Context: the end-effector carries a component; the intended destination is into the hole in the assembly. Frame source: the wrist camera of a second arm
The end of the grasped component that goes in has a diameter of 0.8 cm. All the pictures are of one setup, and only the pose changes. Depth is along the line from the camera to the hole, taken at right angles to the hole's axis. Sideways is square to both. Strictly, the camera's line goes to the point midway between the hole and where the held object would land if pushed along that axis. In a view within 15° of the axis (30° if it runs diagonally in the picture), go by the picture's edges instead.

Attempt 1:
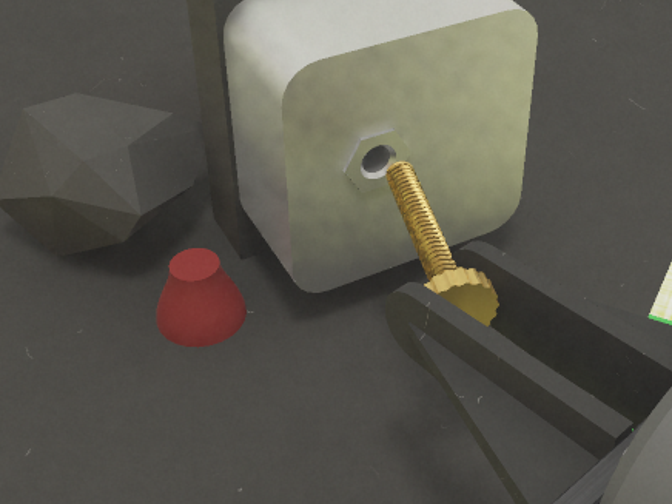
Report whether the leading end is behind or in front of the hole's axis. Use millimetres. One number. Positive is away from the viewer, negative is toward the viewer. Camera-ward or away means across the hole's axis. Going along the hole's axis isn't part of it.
-4
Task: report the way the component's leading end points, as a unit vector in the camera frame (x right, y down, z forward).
[-0.27, -0.62, 0.74]

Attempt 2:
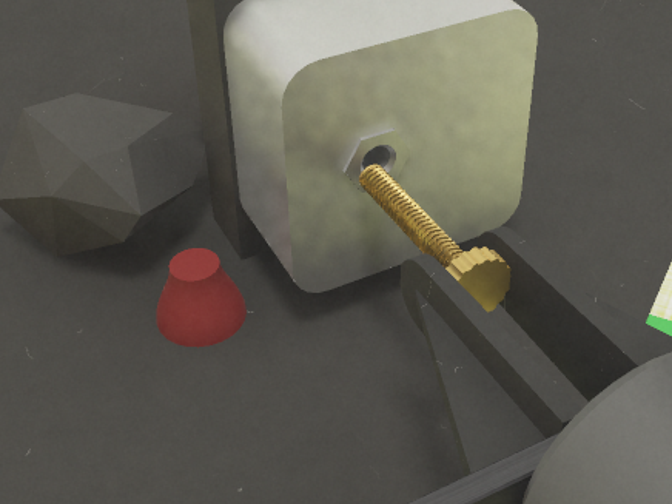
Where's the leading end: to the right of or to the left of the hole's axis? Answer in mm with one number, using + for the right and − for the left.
-4
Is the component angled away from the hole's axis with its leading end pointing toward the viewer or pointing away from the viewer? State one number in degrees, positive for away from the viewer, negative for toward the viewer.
0
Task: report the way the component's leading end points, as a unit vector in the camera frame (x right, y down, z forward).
[-0.51, -0.53, 0.68]

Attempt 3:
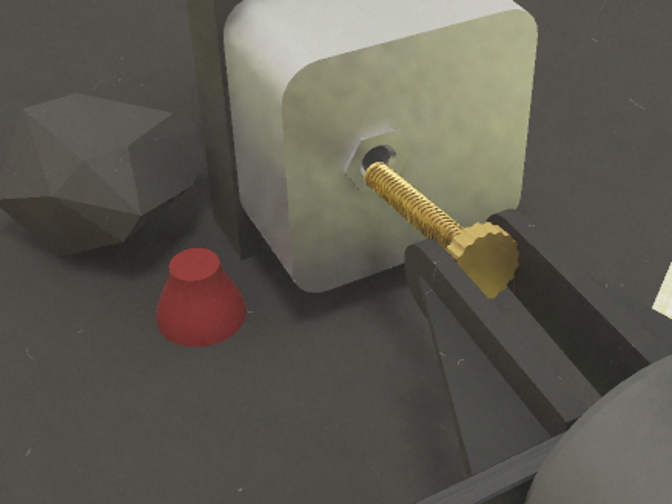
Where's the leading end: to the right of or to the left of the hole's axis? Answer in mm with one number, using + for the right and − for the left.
-3
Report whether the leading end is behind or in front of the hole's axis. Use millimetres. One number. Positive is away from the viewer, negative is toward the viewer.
-3
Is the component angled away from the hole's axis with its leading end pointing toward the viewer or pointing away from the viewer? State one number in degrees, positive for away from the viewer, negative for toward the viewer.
7
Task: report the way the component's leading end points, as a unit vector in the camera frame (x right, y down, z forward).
[-0.50, -0.42, 0.76]

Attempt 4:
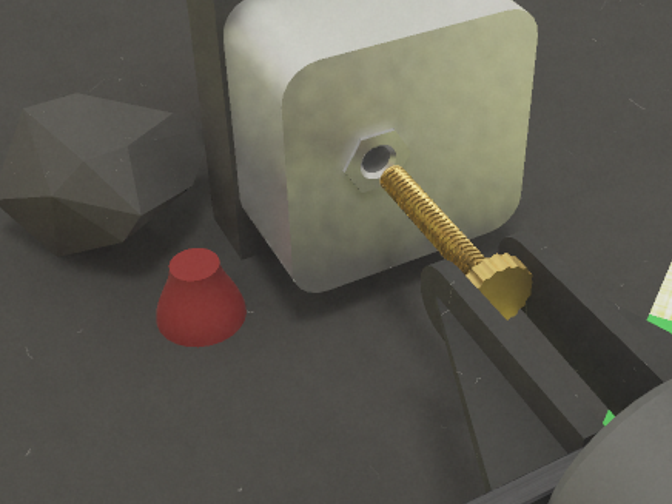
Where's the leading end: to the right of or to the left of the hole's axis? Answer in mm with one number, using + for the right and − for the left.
0
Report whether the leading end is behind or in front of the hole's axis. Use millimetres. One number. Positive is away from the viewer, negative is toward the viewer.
0
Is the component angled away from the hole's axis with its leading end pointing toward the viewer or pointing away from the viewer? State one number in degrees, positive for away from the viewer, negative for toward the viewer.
0
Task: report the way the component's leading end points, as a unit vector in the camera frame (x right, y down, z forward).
[-0.49, -0.55, 0.67]

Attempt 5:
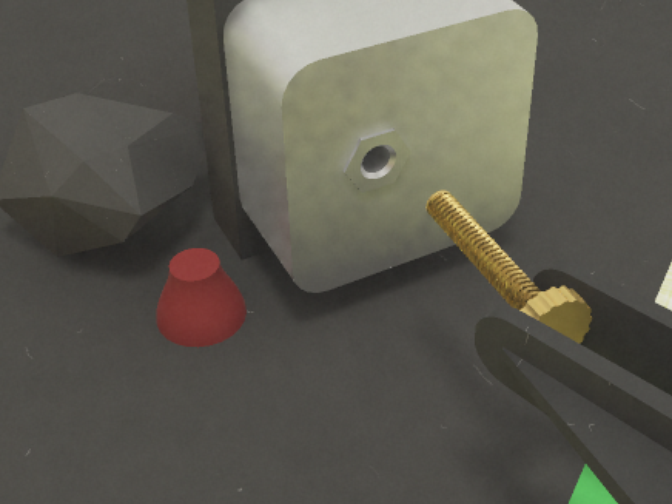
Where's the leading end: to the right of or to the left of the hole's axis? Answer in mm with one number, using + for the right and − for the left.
5
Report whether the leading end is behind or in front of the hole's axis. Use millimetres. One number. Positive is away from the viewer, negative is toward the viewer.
-2
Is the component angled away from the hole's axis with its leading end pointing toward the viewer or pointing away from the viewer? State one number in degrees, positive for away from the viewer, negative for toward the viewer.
1
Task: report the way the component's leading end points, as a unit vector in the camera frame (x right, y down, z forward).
[-0.48, -0.54, 0.69]
